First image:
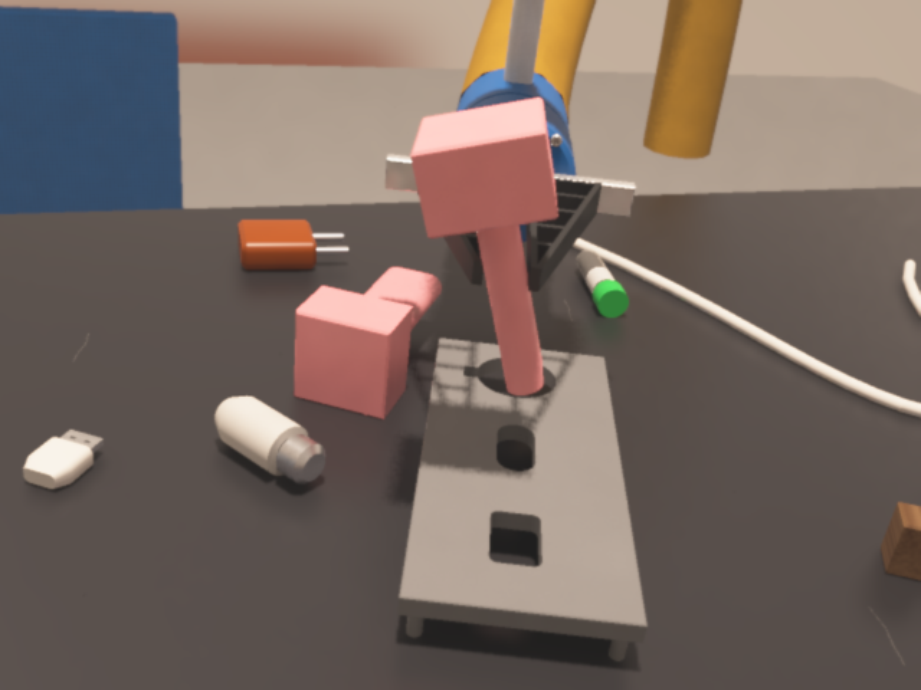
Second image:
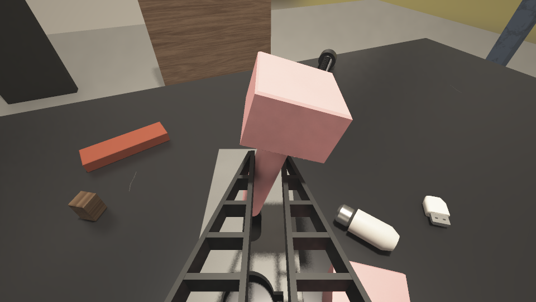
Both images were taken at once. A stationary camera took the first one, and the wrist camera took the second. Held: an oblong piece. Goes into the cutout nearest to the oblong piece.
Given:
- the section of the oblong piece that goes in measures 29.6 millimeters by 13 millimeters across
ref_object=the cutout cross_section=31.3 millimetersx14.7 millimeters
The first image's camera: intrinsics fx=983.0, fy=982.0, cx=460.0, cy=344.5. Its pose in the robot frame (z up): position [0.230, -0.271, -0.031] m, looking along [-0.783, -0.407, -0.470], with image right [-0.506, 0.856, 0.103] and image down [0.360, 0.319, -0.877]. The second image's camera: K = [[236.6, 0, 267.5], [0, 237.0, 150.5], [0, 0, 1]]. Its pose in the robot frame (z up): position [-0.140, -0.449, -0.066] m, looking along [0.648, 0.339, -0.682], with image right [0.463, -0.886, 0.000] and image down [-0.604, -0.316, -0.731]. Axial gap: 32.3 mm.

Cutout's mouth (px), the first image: x=516, y=447
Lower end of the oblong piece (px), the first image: x=524, y=374
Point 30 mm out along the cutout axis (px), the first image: x=526, y=378
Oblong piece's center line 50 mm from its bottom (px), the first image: x=501, y=247
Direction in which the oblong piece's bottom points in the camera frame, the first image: [0.19, 0.87, 0.45]
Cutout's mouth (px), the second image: x=252, y=222
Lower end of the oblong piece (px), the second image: x=251, y=197
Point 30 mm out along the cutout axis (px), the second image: x=250, y=200
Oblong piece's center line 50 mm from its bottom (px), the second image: x=272, y=148
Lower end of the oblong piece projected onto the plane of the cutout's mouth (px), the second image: x=253, y=221
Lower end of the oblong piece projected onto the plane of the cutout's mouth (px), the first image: x=513, y=447
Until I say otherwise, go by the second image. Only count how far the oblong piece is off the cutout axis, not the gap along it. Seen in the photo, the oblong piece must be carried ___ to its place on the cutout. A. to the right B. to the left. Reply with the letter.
B
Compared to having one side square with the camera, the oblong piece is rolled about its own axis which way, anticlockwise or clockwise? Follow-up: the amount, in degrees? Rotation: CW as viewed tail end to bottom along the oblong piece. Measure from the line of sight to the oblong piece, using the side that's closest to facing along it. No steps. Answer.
Anticlockwise, 16°
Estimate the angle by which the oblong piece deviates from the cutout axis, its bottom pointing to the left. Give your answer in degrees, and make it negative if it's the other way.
17
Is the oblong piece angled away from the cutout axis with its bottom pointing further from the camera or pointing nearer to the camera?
Further
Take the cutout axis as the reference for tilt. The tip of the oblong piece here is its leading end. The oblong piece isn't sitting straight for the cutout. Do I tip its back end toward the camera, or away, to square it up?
Away
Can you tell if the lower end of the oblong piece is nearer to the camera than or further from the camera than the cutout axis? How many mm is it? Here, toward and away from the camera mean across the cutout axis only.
Further, 0.6 mm
